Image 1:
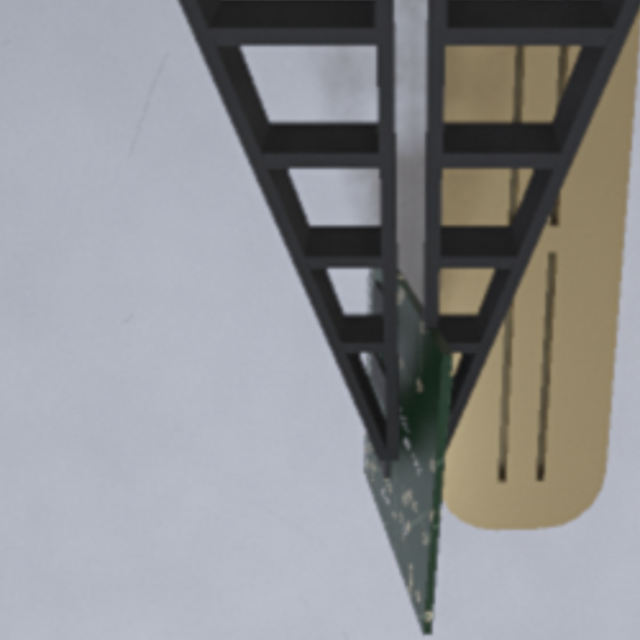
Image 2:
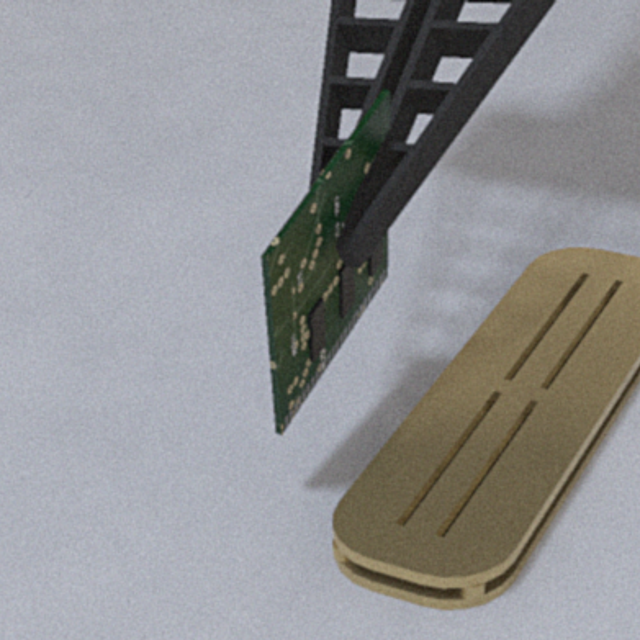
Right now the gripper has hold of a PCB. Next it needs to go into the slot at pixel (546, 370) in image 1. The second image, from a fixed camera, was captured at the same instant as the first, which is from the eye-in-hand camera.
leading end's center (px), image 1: [369, 360]
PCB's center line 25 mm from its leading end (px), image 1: [397, 422]
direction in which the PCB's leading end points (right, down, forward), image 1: [-0.24, -0.48, 0.84]
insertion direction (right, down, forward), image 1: [-0.10, -0.29, 0.95]
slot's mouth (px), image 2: [489, 464]
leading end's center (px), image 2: [334, 352]
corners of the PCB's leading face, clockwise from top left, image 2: [380, 276], [387, 278], [283, 434], [276, 431]
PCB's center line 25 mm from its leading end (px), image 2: [331, 269]
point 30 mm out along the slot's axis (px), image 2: [492, 345]
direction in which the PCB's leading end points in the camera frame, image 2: [-0.01, 0.55, 0.83]
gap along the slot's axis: 14.4 mm
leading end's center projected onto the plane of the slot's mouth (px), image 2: [337, 406]
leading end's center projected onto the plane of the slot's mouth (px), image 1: [365, 344]
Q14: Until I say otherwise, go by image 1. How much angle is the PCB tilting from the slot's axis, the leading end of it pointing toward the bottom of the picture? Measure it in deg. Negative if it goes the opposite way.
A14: -13
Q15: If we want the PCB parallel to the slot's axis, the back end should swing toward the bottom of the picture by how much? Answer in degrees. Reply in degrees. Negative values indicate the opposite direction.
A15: -13
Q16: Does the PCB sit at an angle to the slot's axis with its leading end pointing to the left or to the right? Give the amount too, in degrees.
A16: left, 8°
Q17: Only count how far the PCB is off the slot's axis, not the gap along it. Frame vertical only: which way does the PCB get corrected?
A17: Toward the bottom
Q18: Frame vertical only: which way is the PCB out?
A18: Toward the top
